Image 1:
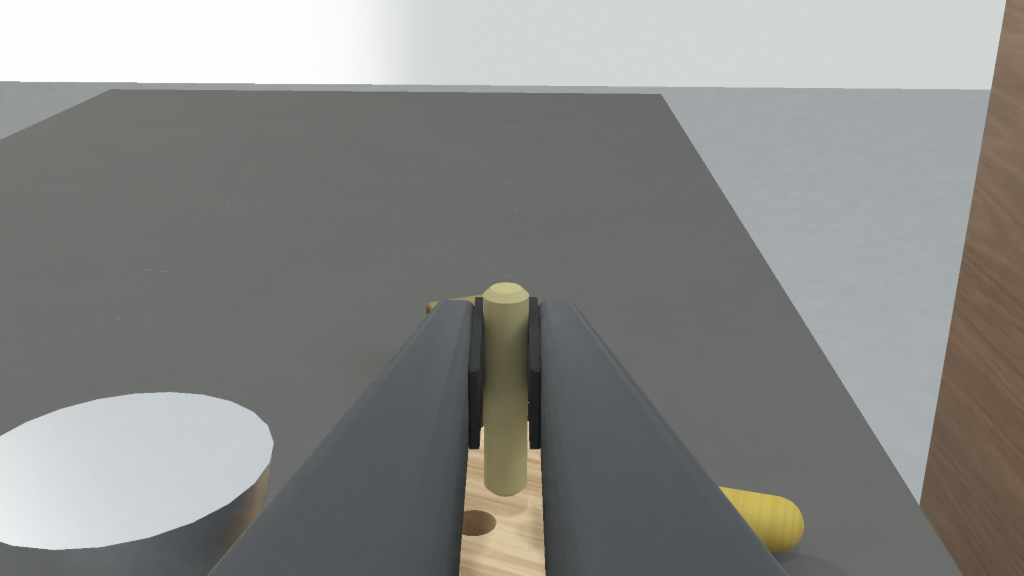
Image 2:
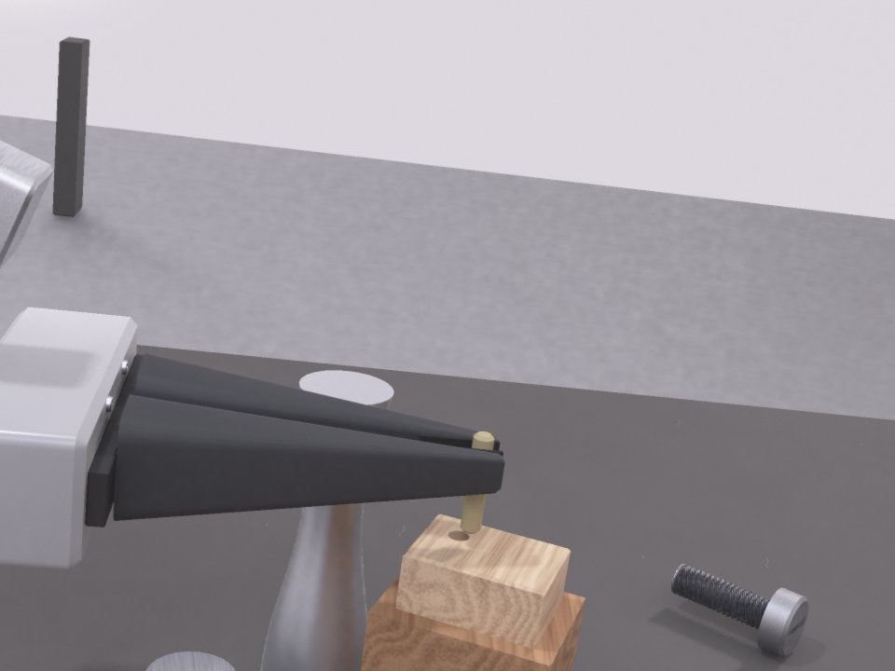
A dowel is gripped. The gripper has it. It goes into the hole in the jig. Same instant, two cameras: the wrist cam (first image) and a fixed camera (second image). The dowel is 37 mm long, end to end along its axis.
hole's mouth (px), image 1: (473, 522)
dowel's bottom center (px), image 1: (505, 488)
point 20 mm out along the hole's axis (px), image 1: (472, 418)
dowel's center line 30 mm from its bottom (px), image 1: (505, 326)
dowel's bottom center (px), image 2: (469, 530)
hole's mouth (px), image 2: (458, 535)
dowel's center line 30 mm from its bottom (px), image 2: (481, 452)
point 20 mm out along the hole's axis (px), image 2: (466, 484)
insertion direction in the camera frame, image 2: [-0.13, 0.94, 0.31]
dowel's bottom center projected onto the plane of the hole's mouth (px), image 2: (467, 543)
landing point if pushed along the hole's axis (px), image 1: (505, 514)

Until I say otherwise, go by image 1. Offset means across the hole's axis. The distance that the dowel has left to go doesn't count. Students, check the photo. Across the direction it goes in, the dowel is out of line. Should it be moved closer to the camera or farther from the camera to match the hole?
Closer

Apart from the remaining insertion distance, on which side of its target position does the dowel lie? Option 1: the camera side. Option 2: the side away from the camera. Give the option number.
2

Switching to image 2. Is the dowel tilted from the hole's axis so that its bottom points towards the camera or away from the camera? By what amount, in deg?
0.0°

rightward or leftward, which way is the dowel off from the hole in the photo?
rightward

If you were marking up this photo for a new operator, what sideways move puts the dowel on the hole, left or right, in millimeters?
Left, 4 mm
